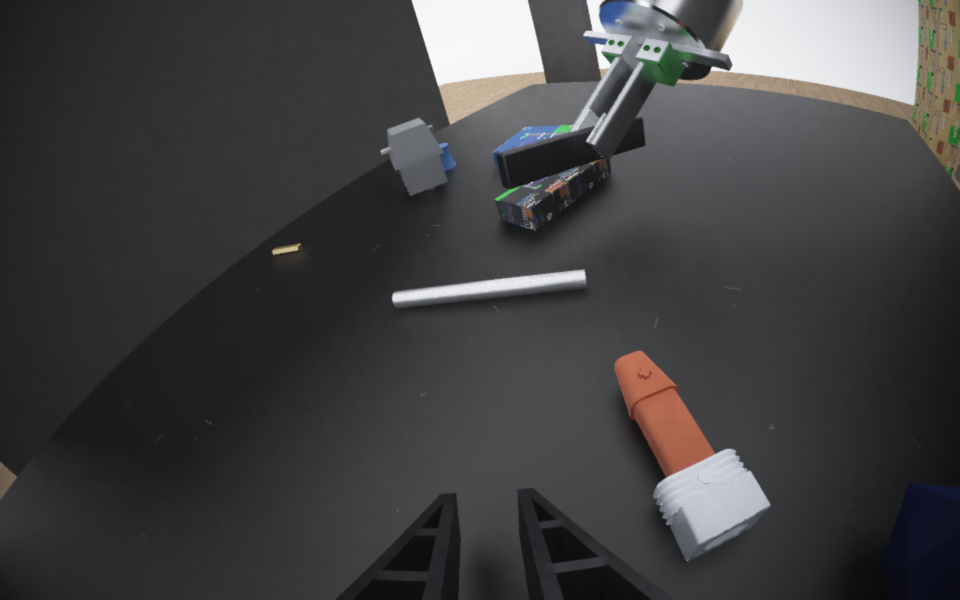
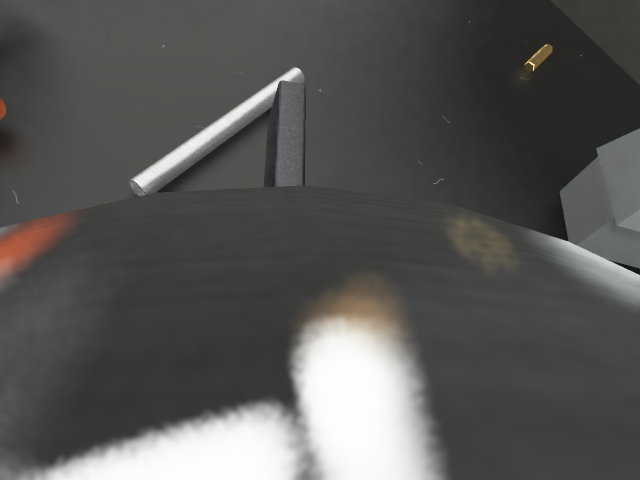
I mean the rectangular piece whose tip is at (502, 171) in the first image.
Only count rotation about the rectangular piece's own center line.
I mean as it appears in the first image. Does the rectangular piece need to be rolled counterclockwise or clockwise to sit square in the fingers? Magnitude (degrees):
Clockwise, 11°

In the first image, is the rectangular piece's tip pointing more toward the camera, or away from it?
Toward

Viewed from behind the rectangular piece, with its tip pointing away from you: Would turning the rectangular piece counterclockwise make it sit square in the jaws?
Yes

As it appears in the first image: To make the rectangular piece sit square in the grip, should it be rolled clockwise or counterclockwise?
Clockwise
